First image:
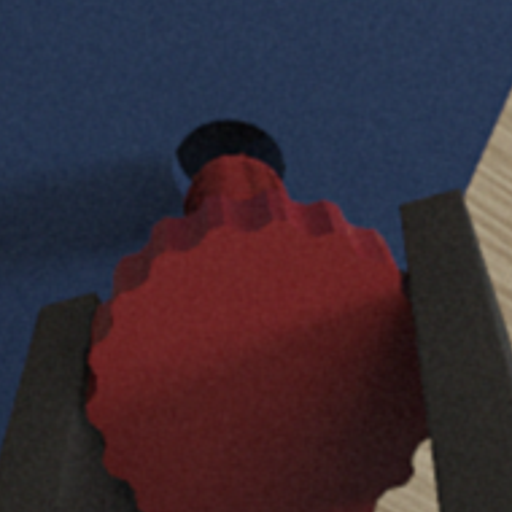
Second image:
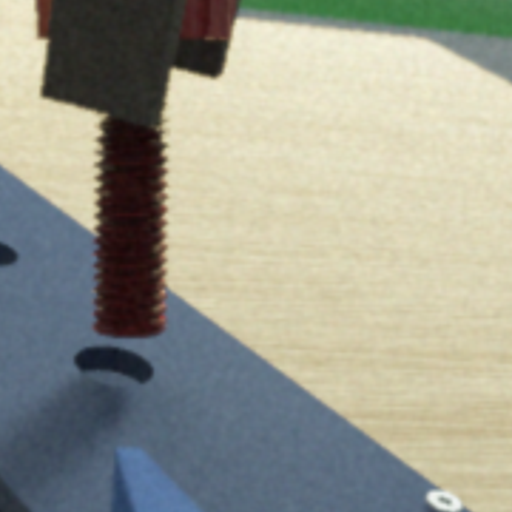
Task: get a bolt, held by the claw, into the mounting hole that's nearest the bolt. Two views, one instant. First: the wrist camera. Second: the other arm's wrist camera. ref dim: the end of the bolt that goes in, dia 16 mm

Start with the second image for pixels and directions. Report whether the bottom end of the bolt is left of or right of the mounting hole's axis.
right

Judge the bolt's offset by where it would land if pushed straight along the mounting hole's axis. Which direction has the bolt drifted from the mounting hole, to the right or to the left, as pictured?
It has drifted to the right.

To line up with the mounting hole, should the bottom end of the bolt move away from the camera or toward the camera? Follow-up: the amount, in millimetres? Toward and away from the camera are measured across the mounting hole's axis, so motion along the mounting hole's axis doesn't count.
0 mm

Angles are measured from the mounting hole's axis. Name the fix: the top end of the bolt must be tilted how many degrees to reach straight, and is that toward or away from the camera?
11.8 degrees toward the camera

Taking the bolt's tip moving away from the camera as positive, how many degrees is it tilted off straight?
-11.8°

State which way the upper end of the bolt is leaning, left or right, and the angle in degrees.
Left, 10.6 degrees

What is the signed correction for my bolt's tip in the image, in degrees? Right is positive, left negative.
-10.6°

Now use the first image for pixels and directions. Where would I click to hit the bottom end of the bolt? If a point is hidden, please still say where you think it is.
(235, 204)

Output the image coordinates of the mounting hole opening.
(228, 168)

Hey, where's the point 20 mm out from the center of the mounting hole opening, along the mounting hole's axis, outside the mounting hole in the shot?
(225, 239)

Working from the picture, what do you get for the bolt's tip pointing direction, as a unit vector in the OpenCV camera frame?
[-0.07, -0.27, 0.96]

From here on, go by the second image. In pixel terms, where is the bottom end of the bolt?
(129, 330)

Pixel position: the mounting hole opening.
(113, 365)

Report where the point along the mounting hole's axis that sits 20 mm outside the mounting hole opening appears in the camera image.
(131, 280)

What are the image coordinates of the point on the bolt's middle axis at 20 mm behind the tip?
(130, 235)

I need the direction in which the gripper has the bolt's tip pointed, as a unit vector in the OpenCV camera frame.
[0.01, 0.96, 0.28]

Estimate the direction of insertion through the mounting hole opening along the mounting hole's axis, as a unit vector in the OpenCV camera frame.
[-0.14, 0.86, 0.49]

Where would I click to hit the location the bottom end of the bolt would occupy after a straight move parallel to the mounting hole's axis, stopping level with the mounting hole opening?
(121, 366)

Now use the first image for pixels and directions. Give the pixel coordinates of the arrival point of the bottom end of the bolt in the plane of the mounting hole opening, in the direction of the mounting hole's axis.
(237, 175)
